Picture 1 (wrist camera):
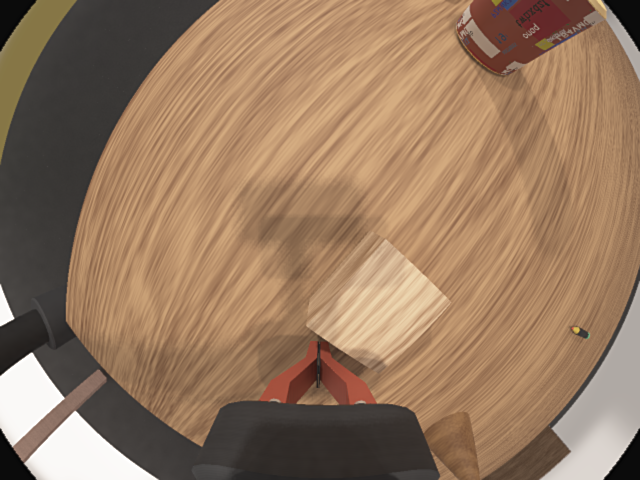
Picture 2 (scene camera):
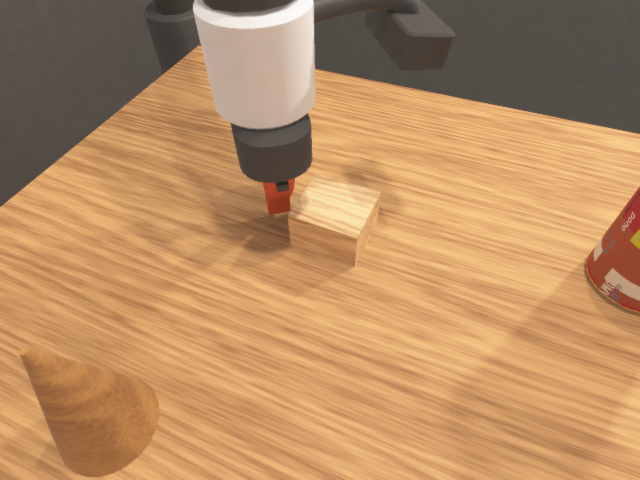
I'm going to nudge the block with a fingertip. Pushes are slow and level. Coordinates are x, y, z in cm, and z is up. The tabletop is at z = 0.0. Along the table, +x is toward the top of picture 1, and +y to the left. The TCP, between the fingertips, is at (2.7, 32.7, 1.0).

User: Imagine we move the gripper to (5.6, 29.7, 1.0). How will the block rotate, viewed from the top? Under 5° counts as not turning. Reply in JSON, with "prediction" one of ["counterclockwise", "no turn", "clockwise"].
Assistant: {"prediction": "counterclockwise"}
